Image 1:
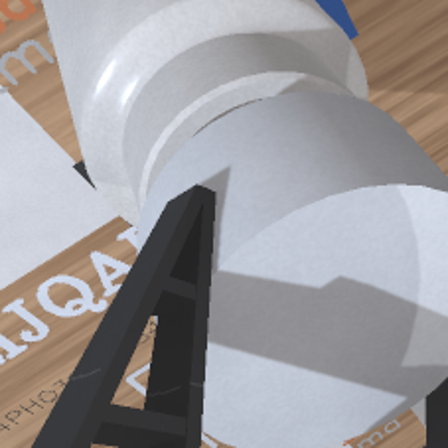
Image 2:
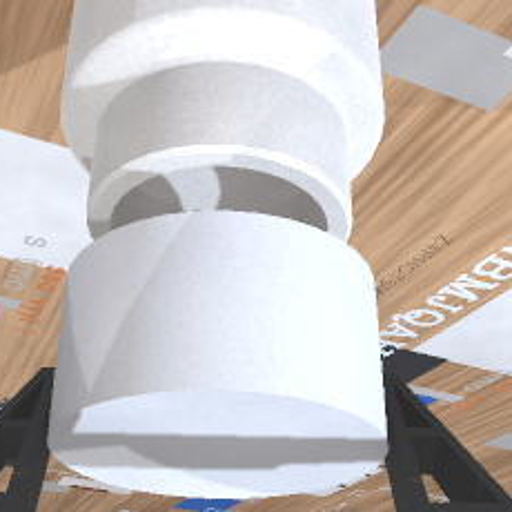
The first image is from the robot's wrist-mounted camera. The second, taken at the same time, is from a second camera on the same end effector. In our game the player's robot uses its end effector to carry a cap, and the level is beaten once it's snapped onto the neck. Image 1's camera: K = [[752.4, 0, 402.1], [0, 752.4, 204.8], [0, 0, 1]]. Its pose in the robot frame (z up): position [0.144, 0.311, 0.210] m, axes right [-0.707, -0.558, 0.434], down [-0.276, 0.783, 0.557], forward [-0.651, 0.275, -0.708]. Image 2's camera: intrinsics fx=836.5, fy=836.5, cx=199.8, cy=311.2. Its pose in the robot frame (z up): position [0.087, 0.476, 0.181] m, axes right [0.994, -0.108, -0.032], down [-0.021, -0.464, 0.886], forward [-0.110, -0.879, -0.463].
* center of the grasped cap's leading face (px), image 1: [290, 224]
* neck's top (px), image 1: [269, 188]
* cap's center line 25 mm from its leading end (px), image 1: [347, 325]
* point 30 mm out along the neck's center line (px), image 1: [332, 297]
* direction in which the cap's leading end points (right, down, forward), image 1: [-0.43, -0.55, 0.71]
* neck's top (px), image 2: [218, 233]
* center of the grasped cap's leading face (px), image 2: [219, 296]
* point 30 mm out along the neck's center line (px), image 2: [213, 401]
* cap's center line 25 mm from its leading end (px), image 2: [217, 445]
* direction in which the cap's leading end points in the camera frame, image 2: [0.03, -0.89, 0.46]
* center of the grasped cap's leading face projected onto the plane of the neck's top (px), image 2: [221, 234]
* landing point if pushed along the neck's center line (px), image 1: [268, 186]
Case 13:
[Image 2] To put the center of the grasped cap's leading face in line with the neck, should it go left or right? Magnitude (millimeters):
0 mm
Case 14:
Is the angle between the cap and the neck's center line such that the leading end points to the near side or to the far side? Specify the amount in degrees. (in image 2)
0°
